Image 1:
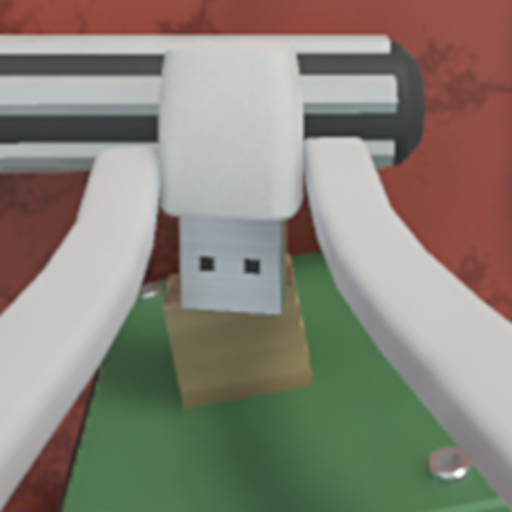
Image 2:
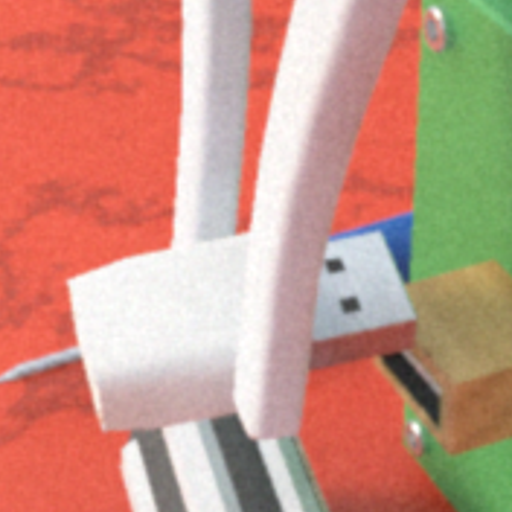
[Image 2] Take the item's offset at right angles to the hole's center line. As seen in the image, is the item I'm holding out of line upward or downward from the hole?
upward
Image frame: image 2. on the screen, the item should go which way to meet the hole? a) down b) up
a
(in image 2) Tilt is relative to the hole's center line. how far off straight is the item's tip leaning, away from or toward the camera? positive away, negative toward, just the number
-10°
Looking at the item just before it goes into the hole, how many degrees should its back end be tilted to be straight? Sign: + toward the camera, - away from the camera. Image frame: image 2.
+10°
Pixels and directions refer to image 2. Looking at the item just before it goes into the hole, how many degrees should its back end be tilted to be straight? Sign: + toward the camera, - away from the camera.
+10°
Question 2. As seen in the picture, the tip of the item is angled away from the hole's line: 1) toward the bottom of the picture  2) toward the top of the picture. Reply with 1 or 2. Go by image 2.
1
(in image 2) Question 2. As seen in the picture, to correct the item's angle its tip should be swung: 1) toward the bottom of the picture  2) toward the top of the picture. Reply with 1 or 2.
2
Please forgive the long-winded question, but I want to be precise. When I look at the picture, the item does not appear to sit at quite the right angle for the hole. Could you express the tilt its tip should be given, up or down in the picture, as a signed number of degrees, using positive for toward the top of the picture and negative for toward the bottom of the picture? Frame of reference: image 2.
+4°
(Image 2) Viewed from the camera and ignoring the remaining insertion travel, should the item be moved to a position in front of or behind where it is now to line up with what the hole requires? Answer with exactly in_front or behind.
behind
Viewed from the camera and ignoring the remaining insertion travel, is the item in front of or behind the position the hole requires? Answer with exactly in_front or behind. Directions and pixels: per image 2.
in_front
